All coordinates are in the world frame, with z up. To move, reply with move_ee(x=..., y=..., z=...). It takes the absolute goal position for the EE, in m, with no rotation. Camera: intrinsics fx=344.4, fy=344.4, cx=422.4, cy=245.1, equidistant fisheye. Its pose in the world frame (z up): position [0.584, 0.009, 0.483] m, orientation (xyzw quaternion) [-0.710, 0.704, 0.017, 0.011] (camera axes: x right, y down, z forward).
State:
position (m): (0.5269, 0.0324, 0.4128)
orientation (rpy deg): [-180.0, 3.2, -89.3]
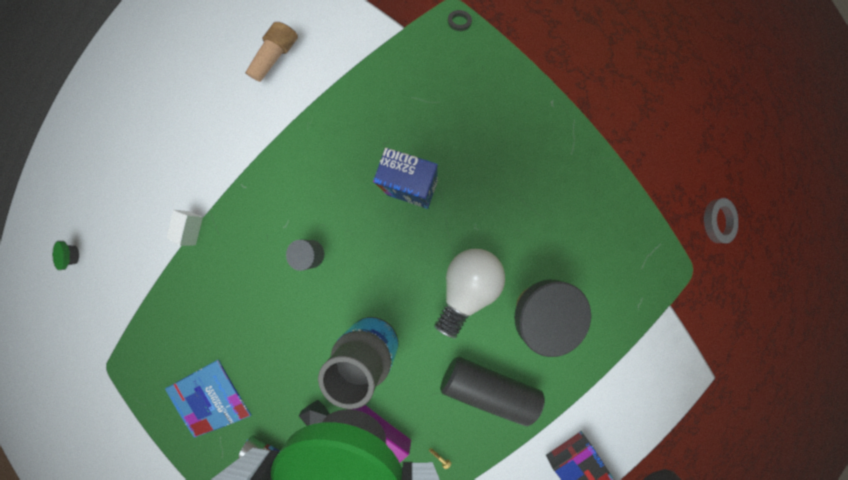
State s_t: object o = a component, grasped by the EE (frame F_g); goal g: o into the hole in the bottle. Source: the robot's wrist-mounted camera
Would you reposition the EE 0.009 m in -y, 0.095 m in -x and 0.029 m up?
move_ee(x=0.4319, y=0.0234, z=0.4418)
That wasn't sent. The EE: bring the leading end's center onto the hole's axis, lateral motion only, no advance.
move_ee(x=0.5165, y=0.0514, z=0.4128)
